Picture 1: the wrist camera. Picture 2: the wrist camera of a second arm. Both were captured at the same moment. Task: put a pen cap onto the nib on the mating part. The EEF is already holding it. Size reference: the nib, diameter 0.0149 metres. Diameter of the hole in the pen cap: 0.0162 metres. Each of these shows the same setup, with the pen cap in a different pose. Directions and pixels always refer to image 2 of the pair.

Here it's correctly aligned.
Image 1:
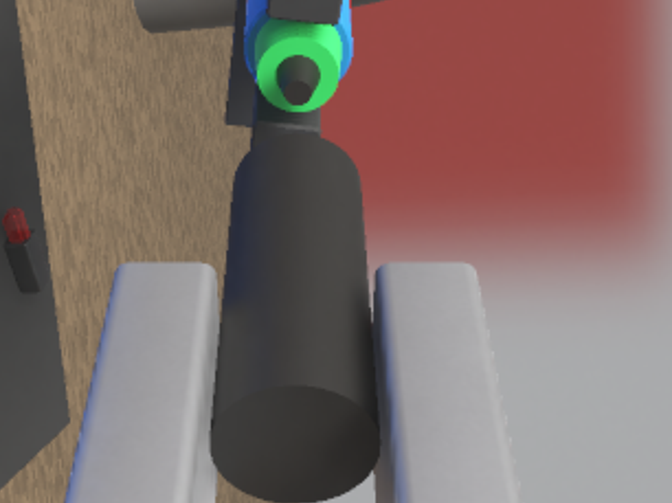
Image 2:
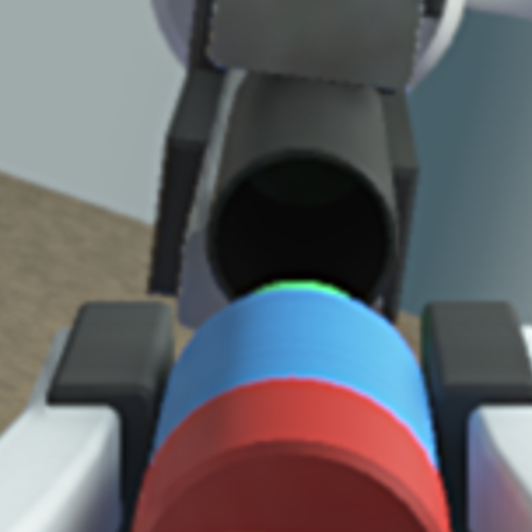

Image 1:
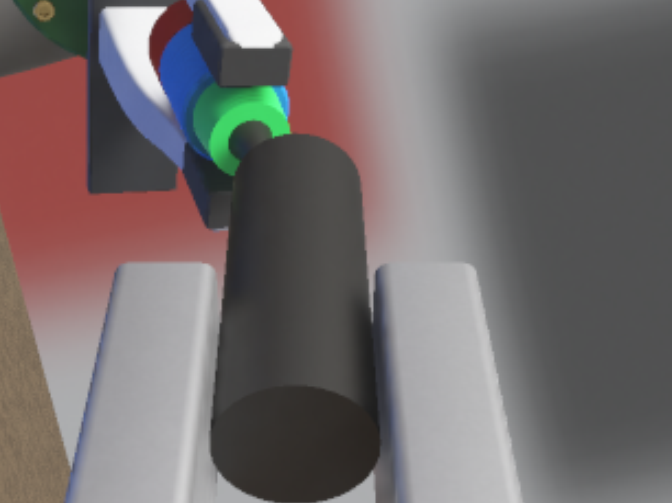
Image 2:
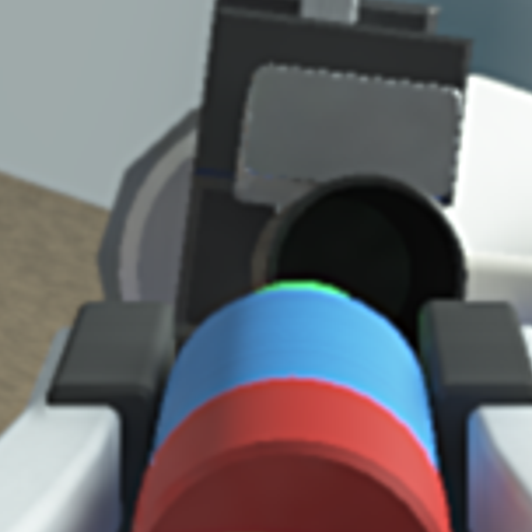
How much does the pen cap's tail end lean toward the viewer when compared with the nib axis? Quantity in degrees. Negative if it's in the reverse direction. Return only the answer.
-17
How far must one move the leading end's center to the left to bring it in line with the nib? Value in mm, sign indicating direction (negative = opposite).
5.8
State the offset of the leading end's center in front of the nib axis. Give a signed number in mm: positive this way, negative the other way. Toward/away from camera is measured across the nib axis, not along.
-0.6
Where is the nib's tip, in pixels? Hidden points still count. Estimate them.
(298, 341)
